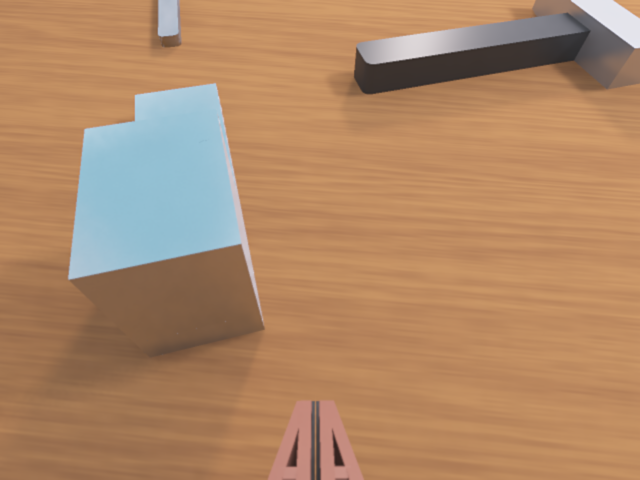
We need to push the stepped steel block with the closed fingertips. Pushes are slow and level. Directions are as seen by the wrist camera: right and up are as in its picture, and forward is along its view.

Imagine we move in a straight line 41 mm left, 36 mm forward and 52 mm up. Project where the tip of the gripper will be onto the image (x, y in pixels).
(191, 203)

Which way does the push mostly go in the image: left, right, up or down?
up

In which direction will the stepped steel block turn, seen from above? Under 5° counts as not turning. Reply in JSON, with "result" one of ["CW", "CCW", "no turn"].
{"result": "no turn"}
